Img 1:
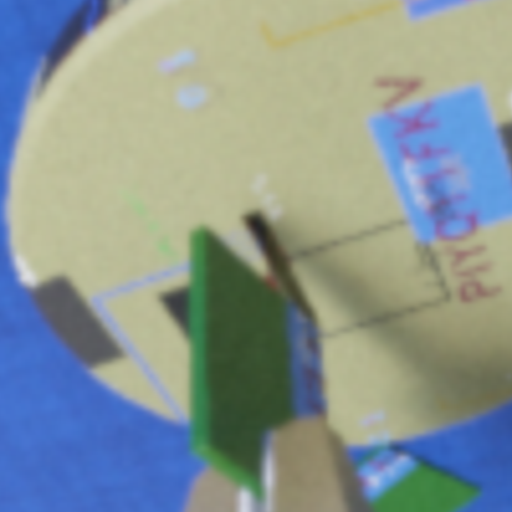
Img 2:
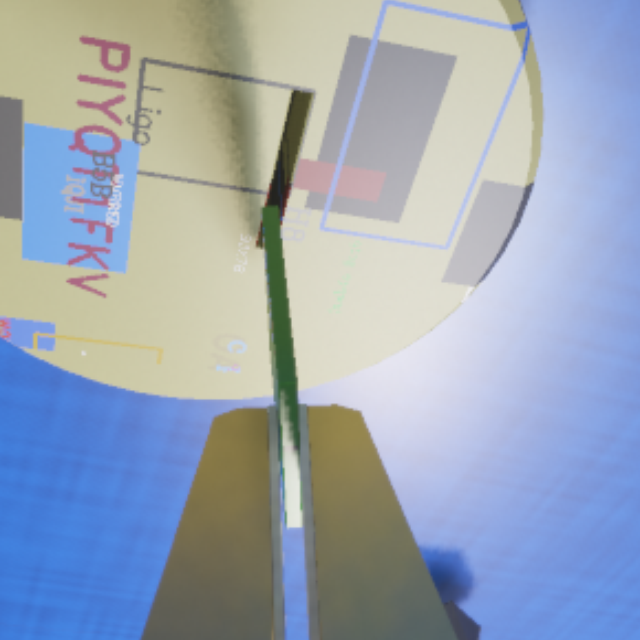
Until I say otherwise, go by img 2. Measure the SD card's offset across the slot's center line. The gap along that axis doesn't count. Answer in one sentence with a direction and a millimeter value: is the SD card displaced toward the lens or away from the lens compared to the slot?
It is displaced 9.4 mm away from the lens.
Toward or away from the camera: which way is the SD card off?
Away from the camera
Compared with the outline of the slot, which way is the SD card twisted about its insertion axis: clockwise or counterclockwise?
It's twisted counterclockwise.
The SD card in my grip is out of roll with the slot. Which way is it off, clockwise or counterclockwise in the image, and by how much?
Counterclockwise, by 13.2°.
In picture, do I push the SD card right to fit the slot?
Yes
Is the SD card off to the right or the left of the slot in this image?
The left
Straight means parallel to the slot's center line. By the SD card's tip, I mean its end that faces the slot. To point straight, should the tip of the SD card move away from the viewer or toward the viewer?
toward
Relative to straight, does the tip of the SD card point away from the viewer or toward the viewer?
away
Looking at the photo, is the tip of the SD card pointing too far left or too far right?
It's pointing too far left.
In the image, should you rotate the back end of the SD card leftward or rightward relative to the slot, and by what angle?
Leftward, 1.8°
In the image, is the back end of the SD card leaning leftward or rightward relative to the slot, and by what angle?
Rightward, 1.8°
